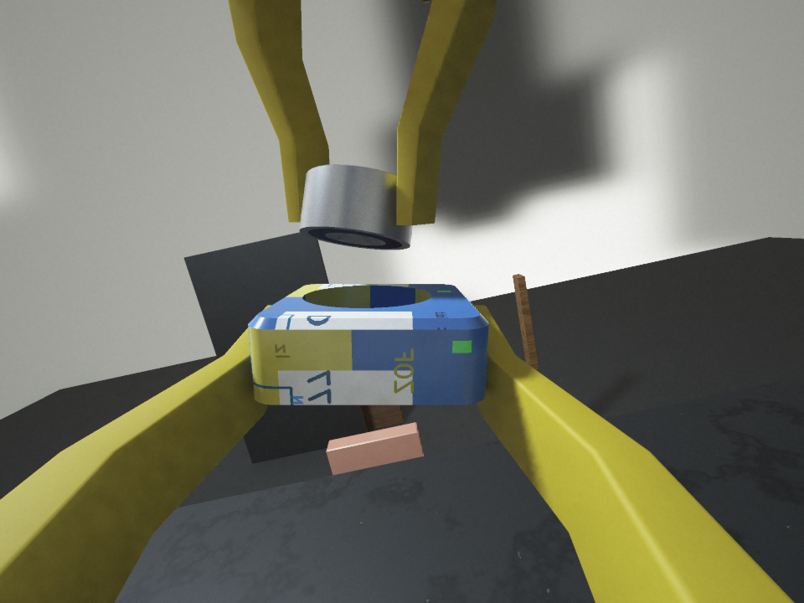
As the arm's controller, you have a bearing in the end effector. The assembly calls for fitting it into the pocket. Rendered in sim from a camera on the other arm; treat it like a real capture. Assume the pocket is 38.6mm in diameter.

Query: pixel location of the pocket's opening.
(367, 294)

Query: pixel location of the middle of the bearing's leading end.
(355, 239)

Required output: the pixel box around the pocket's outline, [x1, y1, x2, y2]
[302, 285, 431, 308]

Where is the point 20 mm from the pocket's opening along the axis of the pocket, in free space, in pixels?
(366, 227)

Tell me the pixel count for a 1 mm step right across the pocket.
3.3

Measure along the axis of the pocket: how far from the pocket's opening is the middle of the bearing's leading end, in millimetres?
15.9 mm

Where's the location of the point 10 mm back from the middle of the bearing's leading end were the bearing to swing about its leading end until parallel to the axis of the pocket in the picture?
(355, 209)

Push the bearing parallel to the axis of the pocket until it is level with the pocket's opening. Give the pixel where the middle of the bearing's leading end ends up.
(356, 285)

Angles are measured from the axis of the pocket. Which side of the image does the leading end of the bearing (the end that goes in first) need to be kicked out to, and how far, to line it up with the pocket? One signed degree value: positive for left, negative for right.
-8°

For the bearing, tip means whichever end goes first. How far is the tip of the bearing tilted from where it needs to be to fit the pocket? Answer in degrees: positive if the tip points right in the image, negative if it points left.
-8°

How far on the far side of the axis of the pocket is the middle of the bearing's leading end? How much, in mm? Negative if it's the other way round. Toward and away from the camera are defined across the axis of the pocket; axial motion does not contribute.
+19.5

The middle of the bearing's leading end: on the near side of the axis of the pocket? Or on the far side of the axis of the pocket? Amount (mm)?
far side, 19.5 mm

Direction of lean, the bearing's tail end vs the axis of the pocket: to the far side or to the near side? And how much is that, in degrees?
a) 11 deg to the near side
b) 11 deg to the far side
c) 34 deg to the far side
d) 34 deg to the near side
b

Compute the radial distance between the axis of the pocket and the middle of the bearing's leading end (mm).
19.8 mm
